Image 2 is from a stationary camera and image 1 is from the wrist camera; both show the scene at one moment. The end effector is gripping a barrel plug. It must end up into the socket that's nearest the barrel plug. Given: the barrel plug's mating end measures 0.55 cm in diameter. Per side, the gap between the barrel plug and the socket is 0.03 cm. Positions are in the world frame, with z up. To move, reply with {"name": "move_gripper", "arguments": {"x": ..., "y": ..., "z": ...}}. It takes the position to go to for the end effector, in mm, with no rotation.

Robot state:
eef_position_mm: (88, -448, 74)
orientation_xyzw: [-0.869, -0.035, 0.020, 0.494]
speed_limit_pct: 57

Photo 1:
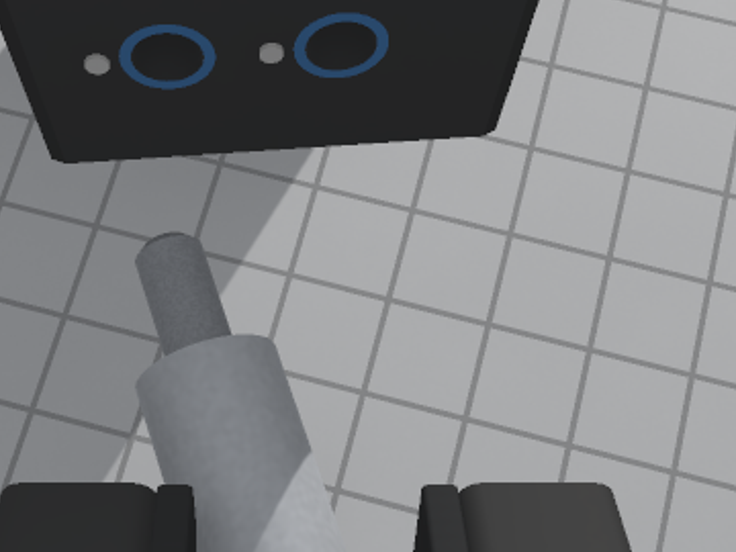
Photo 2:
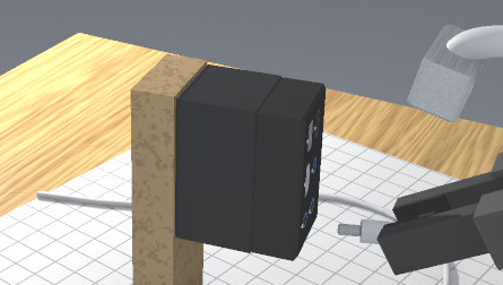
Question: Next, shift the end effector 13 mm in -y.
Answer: {"name": "move_gripper", "arguments": {"x": 88, "y": -461, "z": 74}}
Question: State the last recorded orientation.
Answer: [-0.869, -0.035, 0.020, 0.494]
